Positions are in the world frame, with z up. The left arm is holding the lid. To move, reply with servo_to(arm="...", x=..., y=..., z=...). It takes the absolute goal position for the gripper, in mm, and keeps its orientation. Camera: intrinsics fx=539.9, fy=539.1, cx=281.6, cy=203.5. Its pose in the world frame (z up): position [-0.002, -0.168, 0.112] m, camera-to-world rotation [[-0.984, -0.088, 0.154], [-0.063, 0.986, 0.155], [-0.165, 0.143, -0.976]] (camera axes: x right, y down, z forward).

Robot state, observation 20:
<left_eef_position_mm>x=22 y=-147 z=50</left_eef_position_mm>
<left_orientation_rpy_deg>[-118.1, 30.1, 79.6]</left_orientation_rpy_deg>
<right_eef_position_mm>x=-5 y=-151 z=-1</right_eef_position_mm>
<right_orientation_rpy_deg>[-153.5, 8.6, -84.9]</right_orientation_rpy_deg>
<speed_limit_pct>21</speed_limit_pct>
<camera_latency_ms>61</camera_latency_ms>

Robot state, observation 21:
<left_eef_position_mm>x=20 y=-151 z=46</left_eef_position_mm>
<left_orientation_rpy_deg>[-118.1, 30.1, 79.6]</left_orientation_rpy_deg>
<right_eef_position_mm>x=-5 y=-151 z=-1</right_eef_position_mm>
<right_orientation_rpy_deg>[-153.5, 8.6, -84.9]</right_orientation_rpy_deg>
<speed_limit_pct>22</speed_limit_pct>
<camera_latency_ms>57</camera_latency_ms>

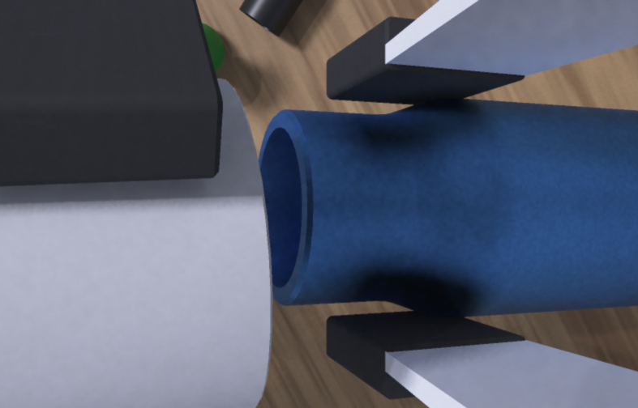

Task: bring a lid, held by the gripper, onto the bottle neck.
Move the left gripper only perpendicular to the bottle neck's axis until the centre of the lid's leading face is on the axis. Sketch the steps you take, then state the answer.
Now at x=20 y=-151 z=46
Move by x=12 y=0 z=-24
x: 20 + 12 = 32
y: -151 + 0 = -151
z: 46 - 24 = 22
Final answer: servo_to(arm="left", x=32, y=-151, z=22)
